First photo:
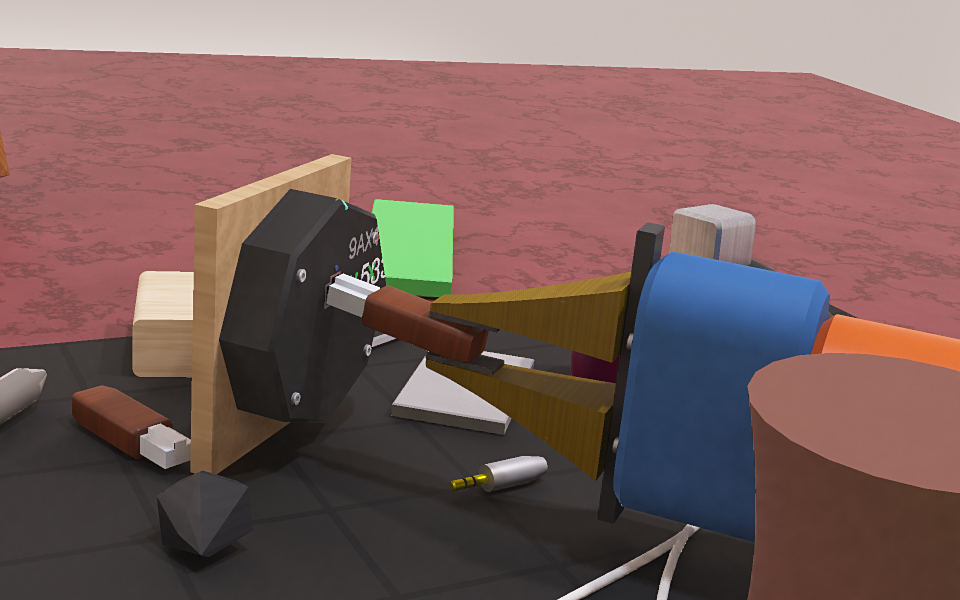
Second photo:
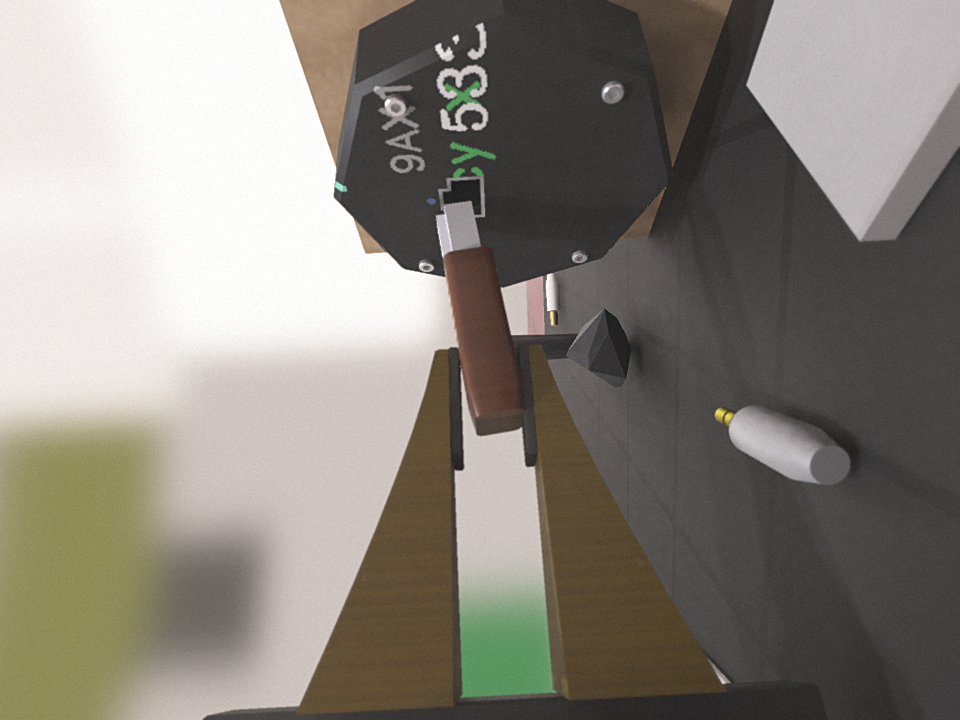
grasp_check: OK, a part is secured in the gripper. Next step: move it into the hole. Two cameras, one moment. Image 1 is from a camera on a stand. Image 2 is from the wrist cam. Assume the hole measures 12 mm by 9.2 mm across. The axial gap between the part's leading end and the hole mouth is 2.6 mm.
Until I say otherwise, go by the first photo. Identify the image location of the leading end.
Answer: (336, 290)
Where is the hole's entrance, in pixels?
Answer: (334, 291)
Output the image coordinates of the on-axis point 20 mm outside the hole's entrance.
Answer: (386, 303)
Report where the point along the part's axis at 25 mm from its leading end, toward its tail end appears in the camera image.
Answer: (400, 314)
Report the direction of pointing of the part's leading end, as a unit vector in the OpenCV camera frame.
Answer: [-0.89, -0.33, 0.32]
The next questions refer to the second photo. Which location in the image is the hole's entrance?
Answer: (466, 198)
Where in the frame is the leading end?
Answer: (458, 218)
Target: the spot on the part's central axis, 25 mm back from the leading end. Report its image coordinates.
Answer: (475, 303)
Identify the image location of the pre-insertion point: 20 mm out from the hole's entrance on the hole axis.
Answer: (469, 263)
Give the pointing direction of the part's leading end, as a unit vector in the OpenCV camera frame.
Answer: [-0.17, -0.89, 0.43]
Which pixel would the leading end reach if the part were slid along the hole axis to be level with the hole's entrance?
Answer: (458, 210)
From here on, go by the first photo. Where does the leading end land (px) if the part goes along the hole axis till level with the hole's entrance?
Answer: (329, 288)
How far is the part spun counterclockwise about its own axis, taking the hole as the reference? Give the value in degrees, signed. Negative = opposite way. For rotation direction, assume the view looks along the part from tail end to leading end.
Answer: -0.5
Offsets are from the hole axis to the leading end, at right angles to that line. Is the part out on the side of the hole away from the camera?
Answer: No
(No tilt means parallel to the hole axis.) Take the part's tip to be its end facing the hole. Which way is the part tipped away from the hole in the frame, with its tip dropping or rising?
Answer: rising
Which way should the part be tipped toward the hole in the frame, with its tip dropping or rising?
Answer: dropping
